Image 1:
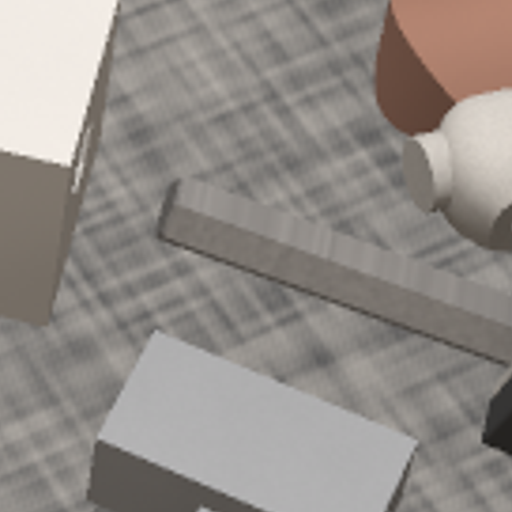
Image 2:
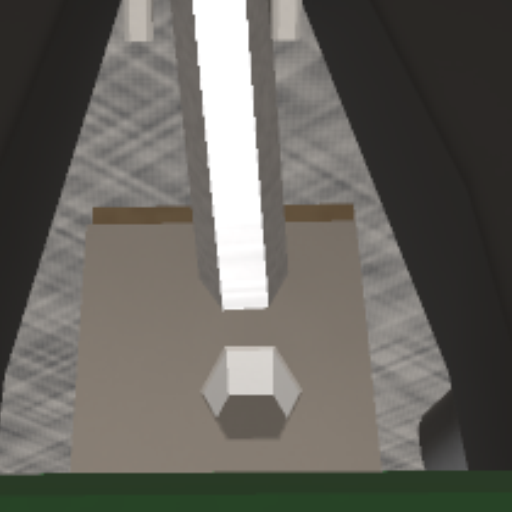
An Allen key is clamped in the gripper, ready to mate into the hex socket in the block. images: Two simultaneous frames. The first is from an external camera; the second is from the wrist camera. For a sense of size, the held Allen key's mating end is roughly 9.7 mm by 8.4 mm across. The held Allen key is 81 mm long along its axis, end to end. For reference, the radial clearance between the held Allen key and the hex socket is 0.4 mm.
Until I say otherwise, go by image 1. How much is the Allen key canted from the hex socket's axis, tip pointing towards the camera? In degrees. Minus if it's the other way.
12
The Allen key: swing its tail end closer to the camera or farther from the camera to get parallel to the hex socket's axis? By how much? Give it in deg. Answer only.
Closer, 12°
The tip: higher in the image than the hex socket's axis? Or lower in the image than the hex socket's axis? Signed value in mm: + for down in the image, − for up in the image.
3.8
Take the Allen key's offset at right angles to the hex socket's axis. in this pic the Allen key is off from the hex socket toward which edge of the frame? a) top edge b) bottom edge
b
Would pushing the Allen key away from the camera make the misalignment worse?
Yes
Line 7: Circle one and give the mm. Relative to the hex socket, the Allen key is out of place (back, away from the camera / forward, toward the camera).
Back, away from the camera, 5.3 mm
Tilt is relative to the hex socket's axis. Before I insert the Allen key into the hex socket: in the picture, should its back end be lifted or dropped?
Lifted
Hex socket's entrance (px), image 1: [83, 156]
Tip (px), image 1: [167, 206]
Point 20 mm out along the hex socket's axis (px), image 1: [235, 191]
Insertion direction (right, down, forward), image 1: [-0.96, -0.22, 0.16]
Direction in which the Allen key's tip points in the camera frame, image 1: [-0.94, -0.34, -0.05]
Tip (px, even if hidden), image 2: [244, 279]
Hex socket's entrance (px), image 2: [251, 391]
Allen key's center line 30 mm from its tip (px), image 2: [225, 62]
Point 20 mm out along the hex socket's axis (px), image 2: [248, 302]
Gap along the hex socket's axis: 11.8 mm
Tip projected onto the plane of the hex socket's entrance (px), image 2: [245, 331]
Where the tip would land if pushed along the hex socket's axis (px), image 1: [79, 185]
